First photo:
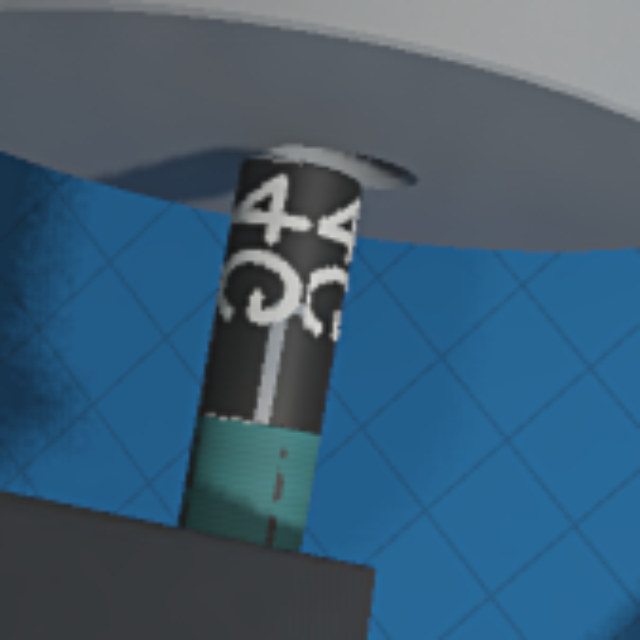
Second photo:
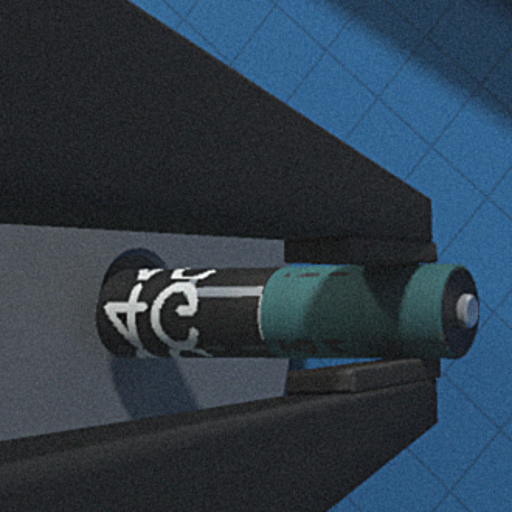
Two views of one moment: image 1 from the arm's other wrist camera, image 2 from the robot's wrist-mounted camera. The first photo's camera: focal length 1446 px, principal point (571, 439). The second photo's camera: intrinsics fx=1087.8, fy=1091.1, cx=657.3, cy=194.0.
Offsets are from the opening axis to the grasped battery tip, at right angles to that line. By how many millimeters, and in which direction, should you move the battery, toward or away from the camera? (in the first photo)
3.5 mm away from the camera

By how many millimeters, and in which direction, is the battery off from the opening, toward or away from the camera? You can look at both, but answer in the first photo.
3.5 mm toward the camera

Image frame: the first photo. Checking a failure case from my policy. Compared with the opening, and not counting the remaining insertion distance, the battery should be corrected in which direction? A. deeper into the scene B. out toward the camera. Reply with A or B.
A

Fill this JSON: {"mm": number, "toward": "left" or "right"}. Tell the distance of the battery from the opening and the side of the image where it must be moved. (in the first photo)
{"mm": 3.0, "toward": "right"}

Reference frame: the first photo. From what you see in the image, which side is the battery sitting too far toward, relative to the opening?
The left

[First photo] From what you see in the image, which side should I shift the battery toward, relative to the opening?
The right

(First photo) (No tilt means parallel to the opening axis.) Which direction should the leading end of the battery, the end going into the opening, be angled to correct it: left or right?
left

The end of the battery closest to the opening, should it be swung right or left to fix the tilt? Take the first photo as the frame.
It should be swung left.
